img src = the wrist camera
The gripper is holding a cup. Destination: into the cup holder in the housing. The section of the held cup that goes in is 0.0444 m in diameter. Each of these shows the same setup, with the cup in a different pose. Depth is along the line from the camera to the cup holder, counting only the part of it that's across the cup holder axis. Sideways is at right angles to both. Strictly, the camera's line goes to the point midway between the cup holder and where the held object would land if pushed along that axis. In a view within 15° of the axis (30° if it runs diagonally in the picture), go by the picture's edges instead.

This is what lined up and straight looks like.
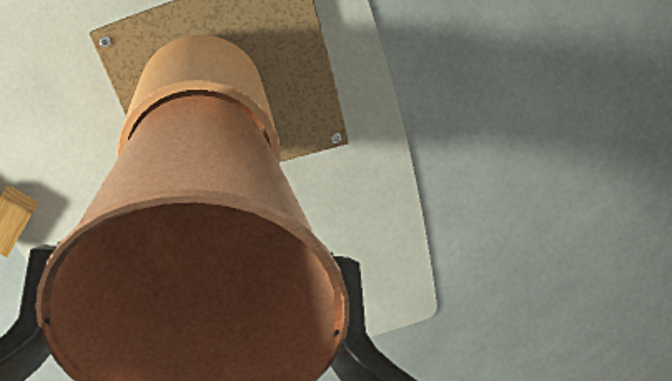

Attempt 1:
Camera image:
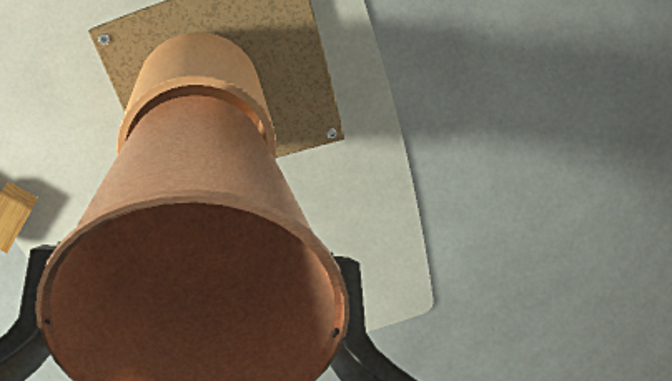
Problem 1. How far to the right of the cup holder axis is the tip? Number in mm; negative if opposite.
0.0

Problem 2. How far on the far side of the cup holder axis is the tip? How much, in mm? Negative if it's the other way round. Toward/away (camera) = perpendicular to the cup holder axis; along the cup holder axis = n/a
0.3

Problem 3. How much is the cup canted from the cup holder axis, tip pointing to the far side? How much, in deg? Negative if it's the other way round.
0

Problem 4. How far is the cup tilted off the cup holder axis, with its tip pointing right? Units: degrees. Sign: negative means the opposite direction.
0

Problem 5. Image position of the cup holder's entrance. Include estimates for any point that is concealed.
(196, 152)

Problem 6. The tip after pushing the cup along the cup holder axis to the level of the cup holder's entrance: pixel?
(196, 153)

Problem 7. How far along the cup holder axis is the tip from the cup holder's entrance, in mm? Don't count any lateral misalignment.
6.3 mm

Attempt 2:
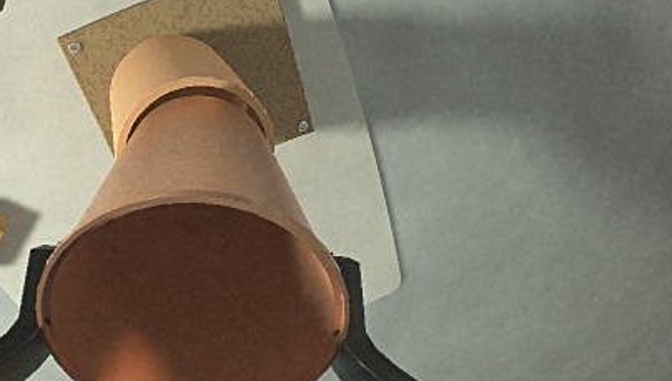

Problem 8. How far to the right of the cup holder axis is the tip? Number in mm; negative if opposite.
-0.5

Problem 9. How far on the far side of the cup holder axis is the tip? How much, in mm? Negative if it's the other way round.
0.4

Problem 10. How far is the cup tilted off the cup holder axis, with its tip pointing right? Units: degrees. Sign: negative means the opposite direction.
11

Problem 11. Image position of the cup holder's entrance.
(197, 154)

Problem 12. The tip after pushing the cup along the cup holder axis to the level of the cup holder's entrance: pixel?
(196, 156)

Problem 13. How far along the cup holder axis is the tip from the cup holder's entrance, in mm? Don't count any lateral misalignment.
4.4 mm

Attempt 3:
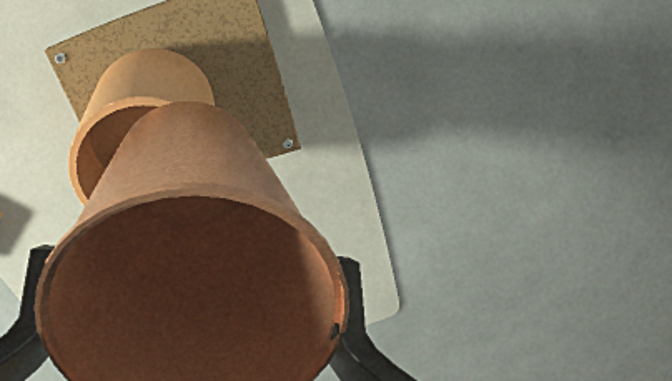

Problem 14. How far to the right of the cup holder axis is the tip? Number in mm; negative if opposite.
13.8

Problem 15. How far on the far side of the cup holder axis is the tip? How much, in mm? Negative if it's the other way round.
-5.6

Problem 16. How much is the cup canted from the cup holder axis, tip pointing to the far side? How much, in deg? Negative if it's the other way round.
2

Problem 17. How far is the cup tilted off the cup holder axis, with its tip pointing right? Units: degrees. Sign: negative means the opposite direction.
0

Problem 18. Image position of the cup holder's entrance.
(145, 170)

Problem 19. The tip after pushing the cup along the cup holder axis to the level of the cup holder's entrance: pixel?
(187, 158)

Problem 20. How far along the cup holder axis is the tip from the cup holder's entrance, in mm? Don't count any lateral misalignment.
7.0 mm

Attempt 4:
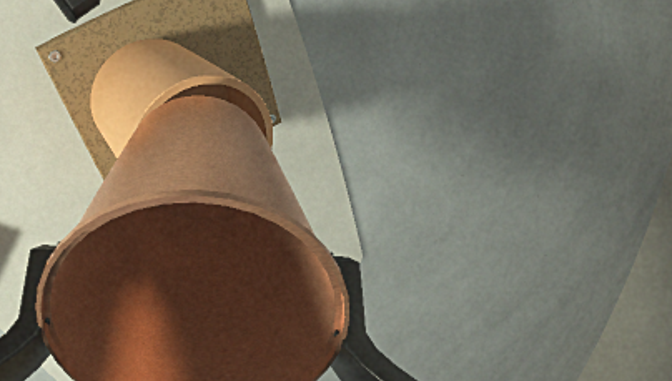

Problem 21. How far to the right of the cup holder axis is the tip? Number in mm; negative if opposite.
-4.1

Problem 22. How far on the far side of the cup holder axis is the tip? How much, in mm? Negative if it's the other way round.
-4.3

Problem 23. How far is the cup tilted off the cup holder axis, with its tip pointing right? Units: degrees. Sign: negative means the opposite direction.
18

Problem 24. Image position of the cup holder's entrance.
(204, 150)

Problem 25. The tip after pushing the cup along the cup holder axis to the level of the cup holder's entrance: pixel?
(188, 151)

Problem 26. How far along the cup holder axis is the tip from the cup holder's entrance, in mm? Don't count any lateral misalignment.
8.8 mm

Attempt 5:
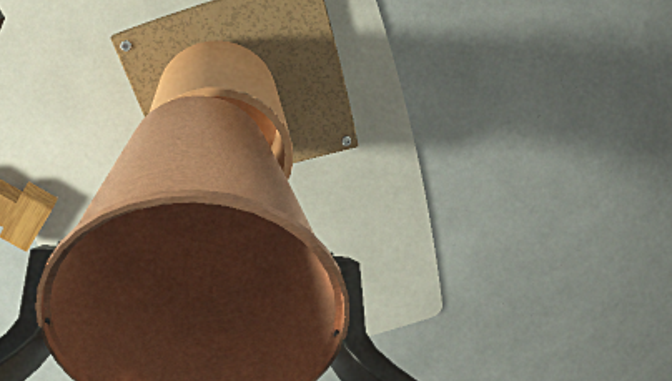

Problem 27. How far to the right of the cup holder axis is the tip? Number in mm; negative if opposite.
-5.6

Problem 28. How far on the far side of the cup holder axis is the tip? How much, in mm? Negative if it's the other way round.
-4.7

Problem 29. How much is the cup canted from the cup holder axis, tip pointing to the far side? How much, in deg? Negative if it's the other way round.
1

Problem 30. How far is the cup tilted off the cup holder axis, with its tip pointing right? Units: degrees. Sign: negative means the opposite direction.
-1

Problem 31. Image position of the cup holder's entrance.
(215, 160)

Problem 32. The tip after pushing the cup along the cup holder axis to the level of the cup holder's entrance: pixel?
(199, 147)

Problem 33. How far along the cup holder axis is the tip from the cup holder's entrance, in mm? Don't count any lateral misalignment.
10.6 mm

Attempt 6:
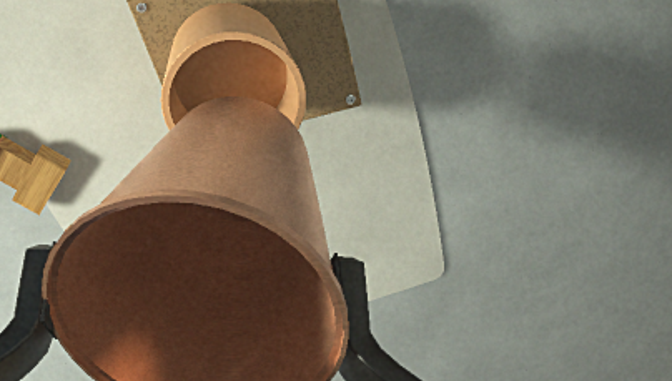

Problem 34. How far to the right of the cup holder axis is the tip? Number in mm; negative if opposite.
-1.3

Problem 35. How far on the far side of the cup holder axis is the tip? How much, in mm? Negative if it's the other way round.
8.8

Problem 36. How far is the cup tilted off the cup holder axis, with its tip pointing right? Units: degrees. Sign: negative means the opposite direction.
10

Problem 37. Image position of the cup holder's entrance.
(234, 102)

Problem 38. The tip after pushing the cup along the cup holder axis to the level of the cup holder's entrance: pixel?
(233, 125)

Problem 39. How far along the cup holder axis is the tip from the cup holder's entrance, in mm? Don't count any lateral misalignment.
30.6 mm
